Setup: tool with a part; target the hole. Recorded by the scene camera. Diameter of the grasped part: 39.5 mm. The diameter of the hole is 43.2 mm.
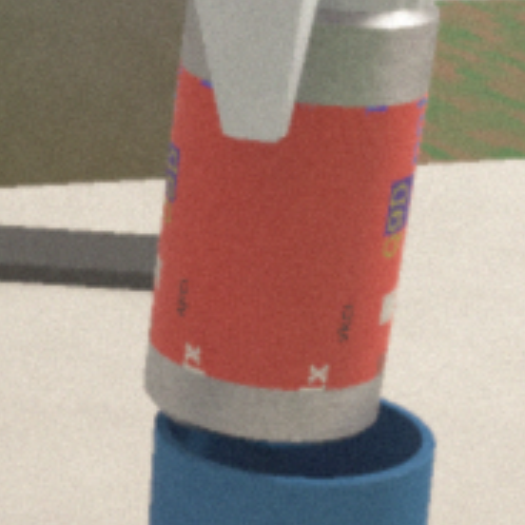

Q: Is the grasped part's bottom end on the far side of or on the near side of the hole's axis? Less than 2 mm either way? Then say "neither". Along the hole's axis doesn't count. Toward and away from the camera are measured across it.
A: neither
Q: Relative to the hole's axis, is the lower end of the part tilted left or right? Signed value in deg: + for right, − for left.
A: -3
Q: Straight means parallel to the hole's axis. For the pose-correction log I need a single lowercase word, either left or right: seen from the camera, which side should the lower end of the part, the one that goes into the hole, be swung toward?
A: right
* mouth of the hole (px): (294, 428)
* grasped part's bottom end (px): (258, 406)
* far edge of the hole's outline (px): (296, 384)
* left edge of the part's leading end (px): (154, 392)
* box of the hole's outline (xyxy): [166, 383, 423, 478]
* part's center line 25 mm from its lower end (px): (277, 265)
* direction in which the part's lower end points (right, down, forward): [-0.09, 0.93, 0.36]
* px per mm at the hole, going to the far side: 2.2
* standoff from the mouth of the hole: 3.5 mm
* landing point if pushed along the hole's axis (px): (257, 425)
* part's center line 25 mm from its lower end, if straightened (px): (269, 264)
